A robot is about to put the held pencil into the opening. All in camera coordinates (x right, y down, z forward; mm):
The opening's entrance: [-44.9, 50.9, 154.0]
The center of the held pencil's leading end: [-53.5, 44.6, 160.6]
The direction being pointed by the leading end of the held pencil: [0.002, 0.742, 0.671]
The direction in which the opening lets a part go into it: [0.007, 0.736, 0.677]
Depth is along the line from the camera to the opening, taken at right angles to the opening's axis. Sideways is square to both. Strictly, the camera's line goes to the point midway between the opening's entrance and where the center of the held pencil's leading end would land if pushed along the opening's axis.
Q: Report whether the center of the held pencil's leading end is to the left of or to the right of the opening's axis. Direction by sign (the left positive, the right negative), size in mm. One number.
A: 2.6

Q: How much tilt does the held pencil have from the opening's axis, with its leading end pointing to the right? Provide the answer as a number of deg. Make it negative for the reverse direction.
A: 0

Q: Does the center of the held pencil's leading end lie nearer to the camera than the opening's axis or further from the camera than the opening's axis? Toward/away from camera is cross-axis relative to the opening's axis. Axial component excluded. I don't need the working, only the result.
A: further
